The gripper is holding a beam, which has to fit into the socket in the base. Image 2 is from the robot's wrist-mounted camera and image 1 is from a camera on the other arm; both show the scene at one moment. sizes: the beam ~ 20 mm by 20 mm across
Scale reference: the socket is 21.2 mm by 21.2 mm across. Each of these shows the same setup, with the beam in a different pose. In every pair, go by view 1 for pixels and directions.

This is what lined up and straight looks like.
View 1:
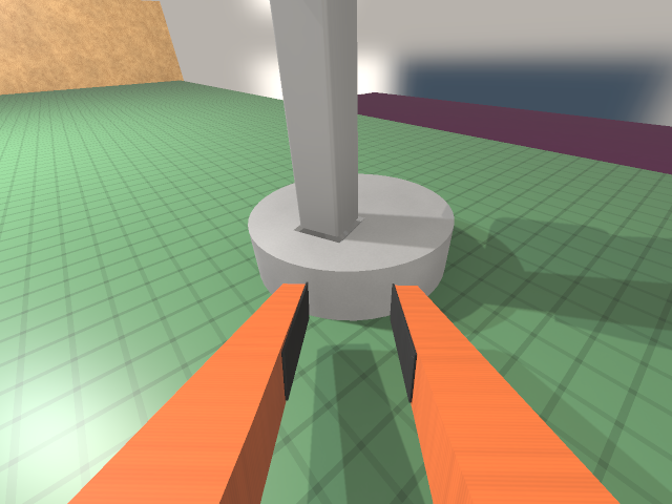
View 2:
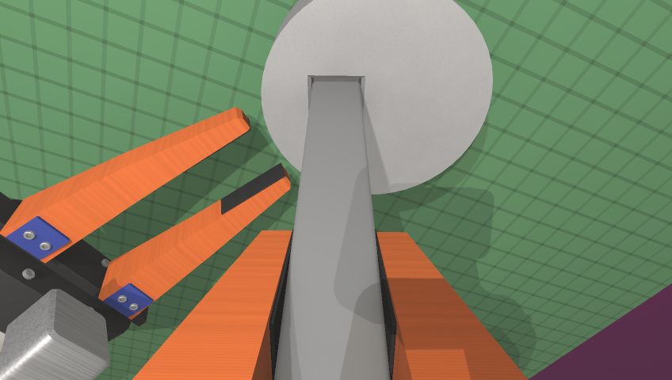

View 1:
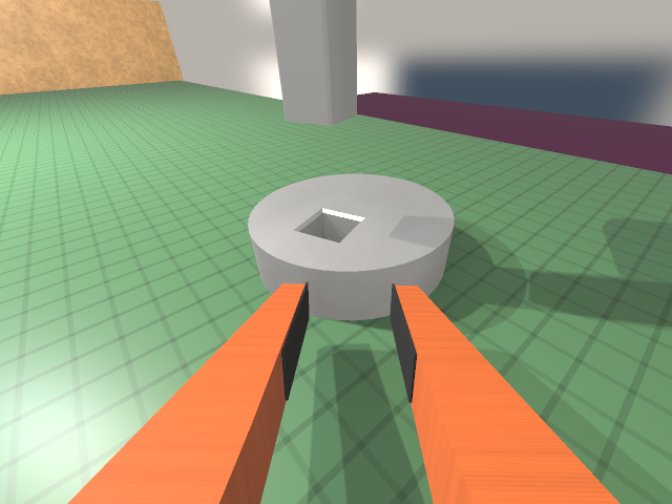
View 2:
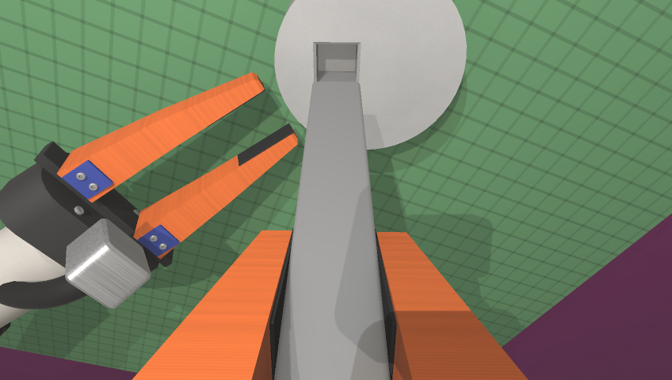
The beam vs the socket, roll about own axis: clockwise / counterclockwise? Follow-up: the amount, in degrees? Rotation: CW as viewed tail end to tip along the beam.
0 degrees
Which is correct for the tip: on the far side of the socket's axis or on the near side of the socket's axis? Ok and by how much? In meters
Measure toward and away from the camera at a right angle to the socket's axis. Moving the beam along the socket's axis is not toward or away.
0.000 m
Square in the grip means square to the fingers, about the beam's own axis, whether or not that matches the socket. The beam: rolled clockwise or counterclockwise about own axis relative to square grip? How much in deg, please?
0 degrees
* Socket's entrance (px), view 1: [330, 223]
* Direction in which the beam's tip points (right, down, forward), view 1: [0.02, 0.81, 0.59]
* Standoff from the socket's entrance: 0.045 m

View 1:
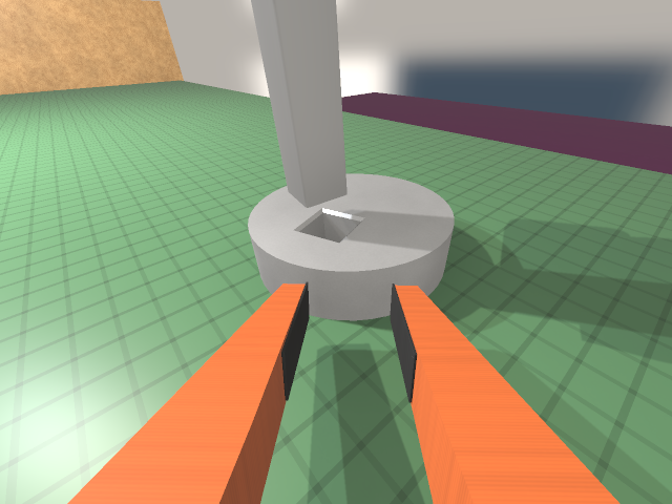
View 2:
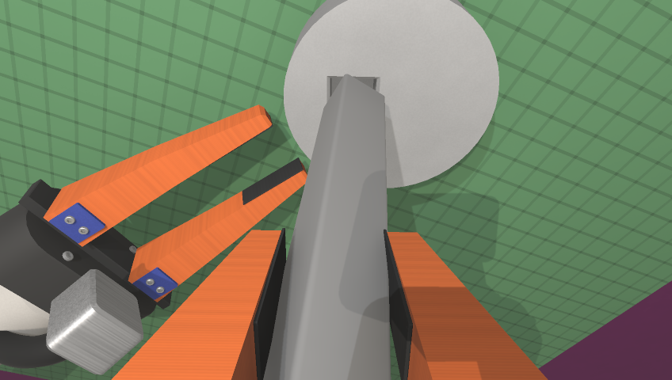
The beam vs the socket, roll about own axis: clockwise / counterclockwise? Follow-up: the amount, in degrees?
29 degrees clockwise
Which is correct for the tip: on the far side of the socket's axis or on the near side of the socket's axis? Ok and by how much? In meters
0.003 m to the far side
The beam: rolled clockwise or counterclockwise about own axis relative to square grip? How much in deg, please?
29 degrees clockwise
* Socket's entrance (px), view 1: [330, 223]
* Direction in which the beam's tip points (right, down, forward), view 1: [0.05, 0.78, 0.63]
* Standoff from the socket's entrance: 0.014 m

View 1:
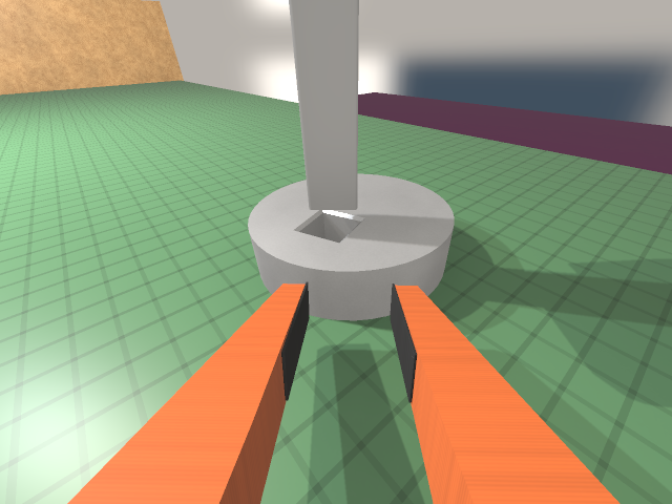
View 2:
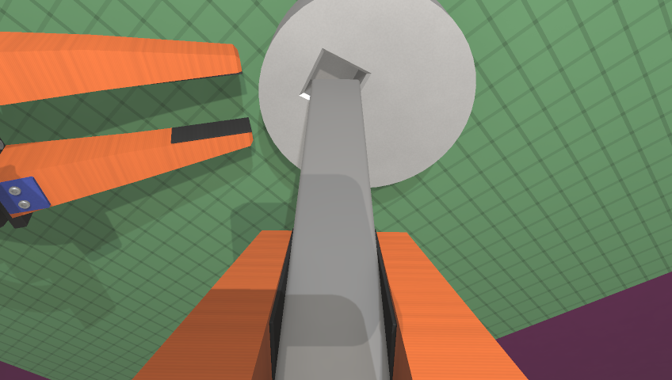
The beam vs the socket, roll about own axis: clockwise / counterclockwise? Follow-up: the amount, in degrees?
27 degrees counterclockwise
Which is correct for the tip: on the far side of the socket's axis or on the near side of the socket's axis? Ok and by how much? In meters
0.000 m
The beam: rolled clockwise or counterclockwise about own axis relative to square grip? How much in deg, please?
0 degrees
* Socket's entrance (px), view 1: [330, 223]
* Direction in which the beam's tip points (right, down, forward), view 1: [0.01, 0.81, 0.59]
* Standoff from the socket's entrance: 0.012 m

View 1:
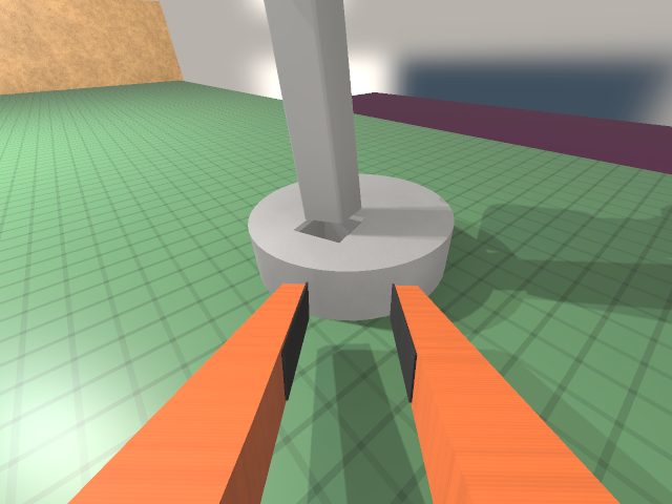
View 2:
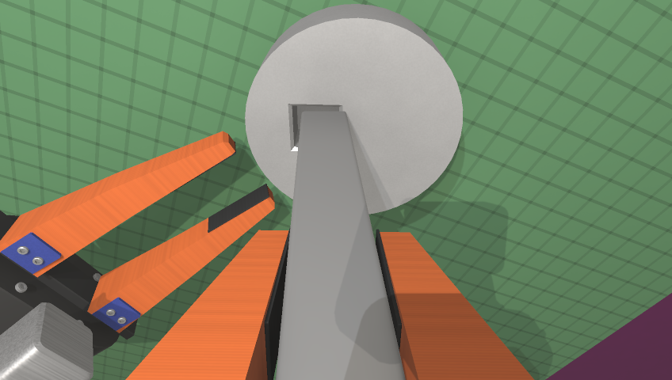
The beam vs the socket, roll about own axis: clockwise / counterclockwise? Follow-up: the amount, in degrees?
0 degrees
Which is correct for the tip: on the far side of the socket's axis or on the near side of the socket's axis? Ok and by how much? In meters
0.003 m to the far side
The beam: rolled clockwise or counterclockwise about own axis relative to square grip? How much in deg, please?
0 degrees
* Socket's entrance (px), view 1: [330, 223]
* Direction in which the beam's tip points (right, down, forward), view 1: [0.11, 0.87, 0.49]
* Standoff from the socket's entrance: 0.004 m

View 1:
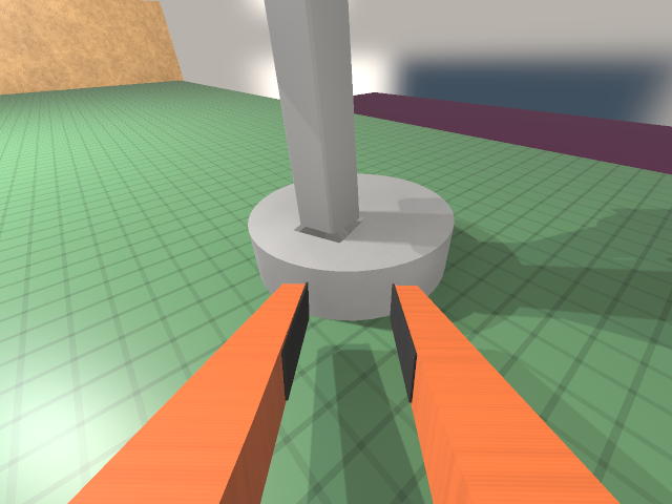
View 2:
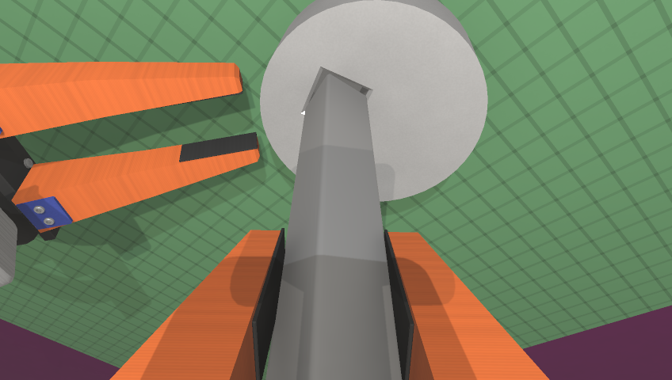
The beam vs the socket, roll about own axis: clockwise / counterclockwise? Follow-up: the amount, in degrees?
9 degrees clockwise
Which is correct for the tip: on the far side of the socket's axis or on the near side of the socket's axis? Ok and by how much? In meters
0.000 m
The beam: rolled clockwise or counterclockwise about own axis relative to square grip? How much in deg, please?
32 degrees clockwise
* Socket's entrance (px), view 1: [330, 223]
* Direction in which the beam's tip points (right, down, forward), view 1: [0.07, 0.86, 0.51]
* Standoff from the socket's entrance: 0.001 m
